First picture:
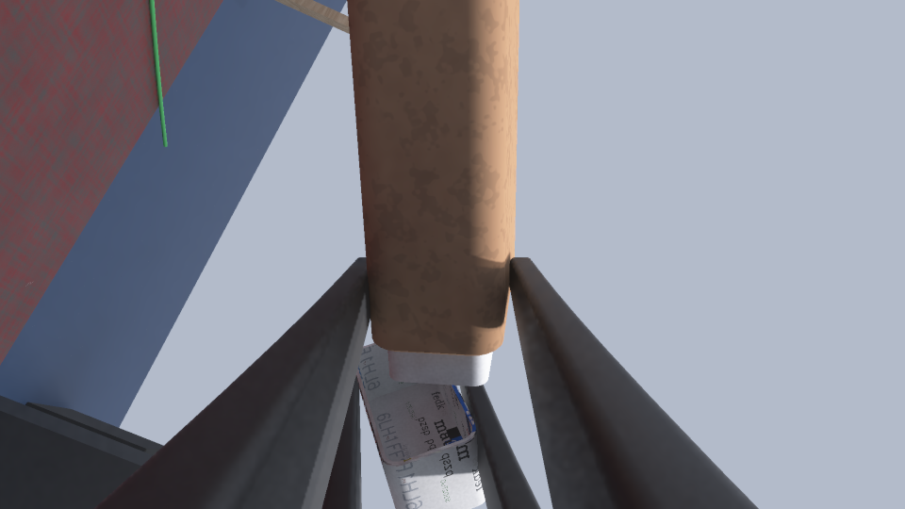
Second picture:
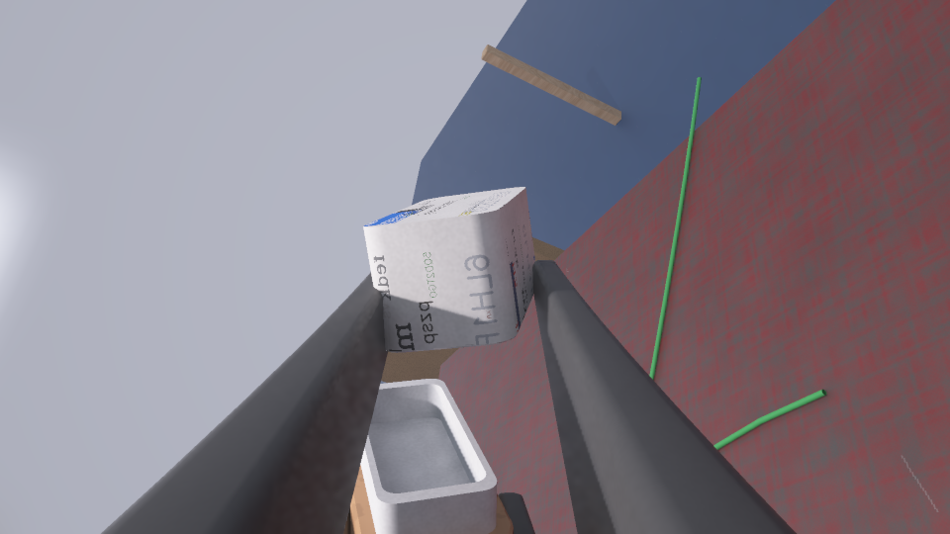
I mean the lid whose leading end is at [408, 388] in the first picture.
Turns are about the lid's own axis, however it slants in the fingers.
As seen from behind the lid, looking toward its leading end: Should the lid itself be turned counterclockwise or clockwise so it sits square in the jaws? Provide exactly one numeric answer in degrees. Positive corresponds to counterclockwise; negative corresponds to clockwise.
10.0
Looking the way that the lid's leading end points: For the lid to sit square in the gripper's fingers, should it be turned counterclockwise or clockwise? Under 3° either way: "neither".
Counterclockwise
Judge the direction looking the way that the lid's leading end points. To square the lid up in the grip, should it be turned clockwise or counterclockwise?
Counterclockwise
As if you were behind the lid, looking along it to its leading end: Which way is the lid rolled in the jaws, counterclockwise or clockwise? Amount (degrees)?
10.0° clockwise
